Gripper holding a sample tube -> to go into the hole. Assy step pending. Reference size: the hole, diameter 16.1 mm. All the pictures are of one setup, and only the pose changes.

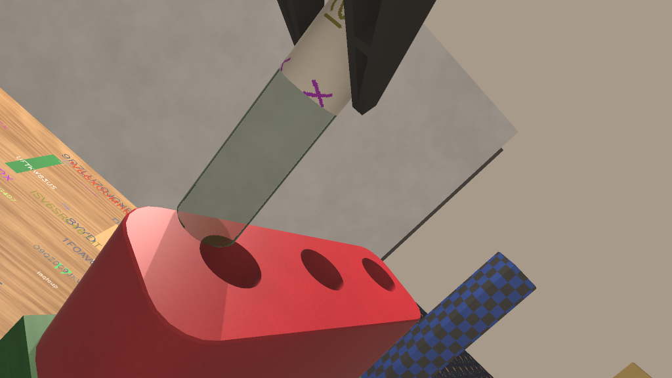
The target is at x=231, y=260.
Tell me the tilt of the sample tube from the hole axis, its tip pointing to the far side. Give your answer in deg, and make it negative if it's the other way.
0
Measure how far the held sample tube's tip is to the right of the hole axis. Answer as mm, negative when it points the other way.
-9.7
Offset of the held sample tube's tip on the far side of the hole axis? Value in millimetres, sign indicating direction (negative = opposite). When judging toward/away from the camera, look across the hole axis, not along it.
5.3
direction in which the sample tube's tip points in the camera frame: [-0.63, 0.73, 0.25]
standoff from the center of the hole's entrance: 0.2 mm

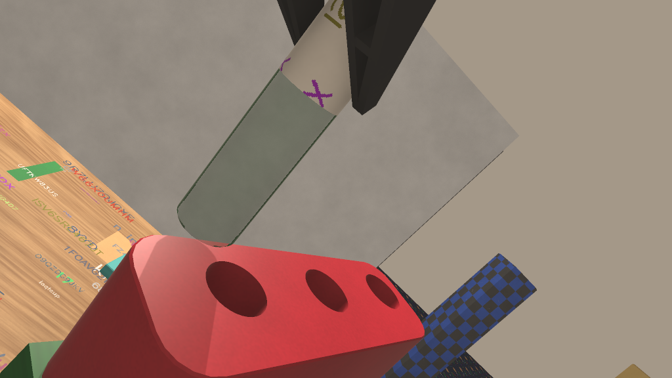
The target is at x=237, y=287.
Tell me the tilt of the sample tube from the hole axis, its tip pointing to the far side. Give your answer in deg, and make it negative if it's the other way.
0
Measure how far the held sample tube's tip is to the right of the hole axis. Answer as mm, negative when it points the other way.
-14.6
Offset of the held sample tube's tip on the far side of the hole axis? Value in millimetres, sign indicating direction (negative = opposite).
6.7
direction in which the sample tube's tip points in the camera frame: [-0.63, 0.73, 0.25]
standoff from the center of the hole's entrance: 3.7 mm

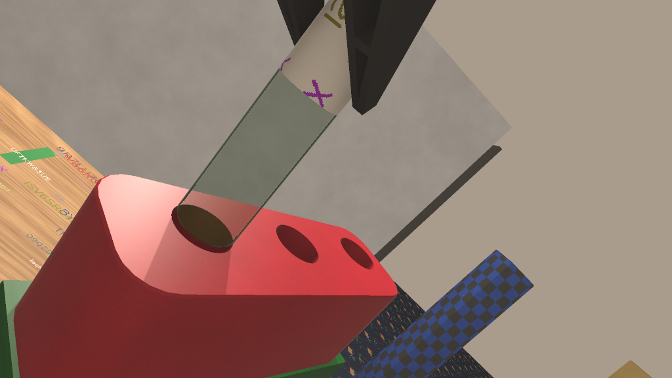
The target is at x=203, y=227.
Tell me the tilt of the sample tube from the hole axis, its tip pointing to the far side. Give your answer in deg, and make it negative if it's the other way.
0
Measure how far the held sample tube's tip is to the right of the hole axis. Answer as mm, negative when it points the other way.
0.0
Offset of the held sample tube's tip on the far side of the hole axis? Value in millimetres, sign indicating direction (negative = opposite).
0.0
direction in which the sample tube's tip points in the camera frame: [-0.63, 0.73, 0.25]
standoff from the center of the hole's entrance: 0.8 mm

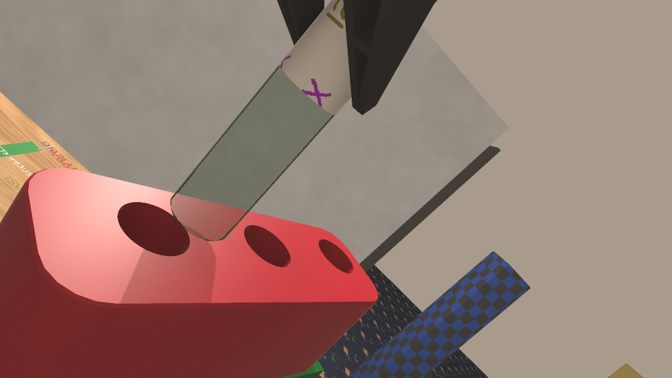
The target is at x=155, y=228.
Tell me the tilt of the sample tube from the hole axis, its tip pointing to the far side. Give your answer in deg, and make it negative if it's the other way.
0
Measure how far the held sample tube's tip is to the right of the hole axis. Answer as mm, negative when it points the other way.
6.0
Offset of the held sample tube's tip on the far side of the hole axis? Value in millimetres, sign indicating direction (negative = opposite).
7.8
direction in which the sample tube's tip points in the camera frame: [-0.67, 0.70, 0.25]
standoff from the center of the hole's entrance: 3.1 mm

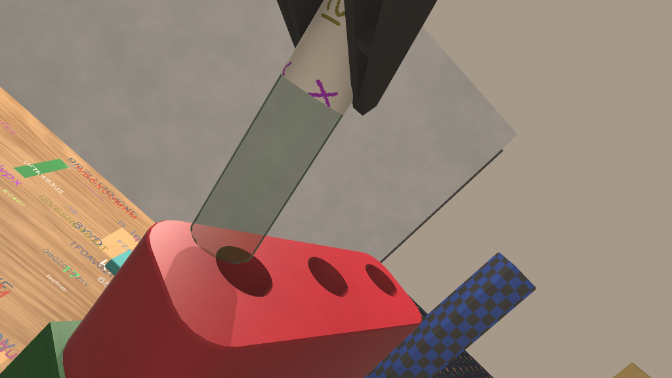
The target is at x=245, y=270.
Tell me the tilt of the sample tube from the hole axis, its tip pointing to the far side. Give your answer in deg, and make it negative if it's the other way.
-3
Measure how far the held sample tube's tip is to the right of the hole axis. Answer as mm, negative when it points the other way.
-8.4
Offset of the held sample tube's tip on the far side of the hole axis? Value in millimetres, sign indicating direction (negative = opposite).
-3.3
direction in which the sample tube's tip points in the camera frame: [-0.54, 0.81, 0.20]
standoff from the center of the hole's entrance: 3.5 mm
